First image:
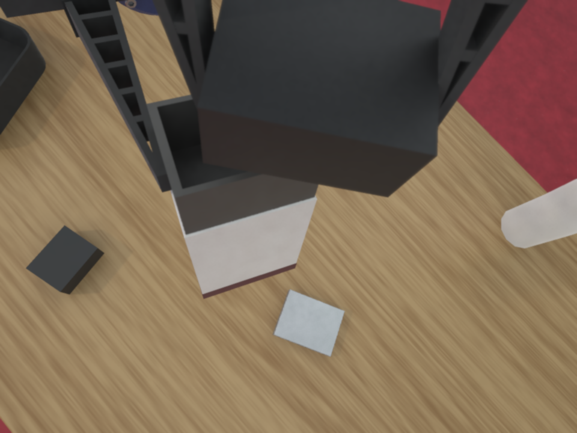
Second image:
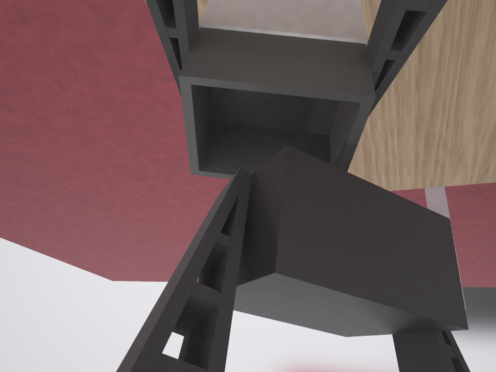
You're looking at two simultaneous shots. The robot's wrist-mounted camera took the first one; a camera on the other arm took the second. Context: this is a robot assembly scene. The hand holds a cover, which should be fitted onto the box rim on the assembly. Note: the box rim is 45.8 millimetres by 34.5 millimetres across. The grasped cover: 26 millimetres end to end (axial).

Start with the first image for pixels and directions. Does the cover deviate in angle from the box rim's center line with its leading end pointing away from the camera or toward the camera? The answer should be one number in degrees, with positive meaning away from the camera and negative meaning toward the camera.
10
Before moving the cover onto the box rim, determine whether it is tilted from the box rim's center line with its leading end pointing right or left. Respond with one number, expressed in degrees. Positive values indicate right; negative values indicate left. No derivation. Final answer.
-4
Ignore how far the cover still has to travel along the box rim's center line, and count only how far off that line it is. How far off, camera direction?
3.6 mm too close to the camera.
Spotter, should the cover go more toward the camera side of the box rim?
No
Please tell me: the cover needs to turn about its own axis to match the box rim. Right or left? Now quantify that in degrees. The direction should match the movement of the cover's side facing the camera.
right, 27 degrees
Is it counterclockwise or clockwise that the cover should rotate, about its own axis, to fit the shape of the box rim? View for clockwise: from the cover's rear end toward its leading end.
counterclockwise
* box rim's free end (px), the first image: (235, 130)
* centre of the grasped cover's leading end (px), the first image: (306, 117)
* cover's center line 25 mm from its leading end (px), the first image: (329, 58)
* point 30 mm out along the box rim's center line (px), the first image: (233, 49)
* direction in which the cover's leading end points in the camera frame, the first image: [-0.16, 0.28, 0.95]
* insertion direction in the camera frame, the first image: [-0.10, 0.45, 0.89]
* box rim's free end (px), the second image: (269, 141)
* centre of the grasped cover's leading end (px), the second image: (323, 211)
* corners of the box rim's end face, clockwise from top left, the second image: (178, 75), (376, 96), (339, 192), (190, 174)
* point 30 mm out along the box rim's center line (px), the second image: (258, 235)
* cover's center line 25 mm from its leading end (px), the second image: (321, 308)
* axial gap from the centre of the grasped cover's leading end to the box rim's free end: 12.8 mm
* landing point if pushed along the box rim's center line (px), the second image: (322, 176)
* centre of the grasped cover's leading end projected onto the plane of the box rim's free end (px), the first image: (300, 146)
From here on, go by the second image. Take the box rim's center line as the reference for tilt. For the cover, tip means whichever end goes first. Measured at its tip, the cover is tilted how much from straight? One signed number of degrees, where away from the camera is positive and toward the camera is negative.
-11°
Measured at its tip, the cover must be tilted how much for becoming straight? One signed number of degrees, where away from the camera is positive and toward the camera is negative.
+11°
